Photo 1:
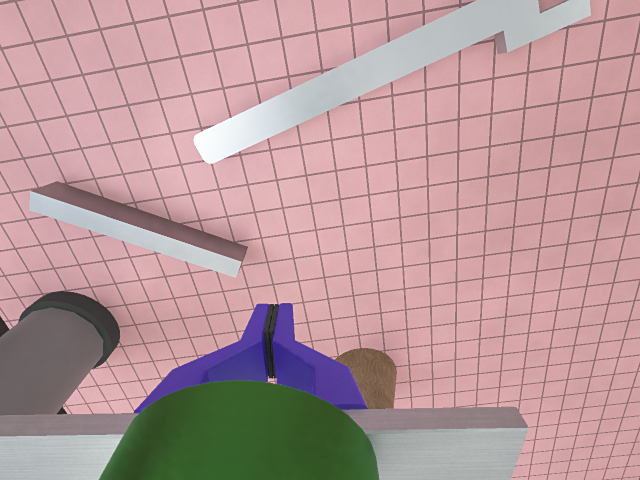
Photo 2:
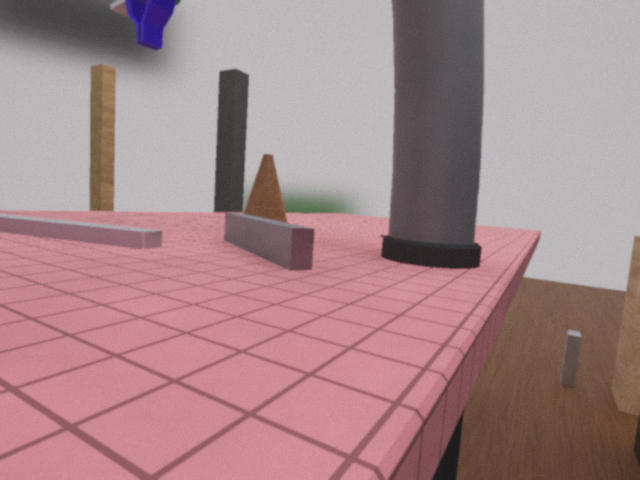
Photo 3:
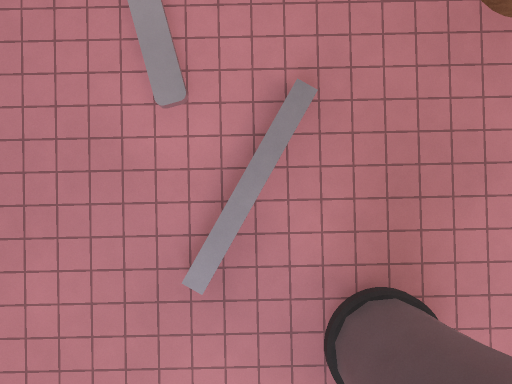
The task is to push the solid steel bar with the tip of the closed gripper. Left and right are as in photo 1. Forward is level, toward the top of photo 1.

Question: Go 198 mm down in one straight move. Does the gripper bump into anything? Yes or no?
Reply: Yes
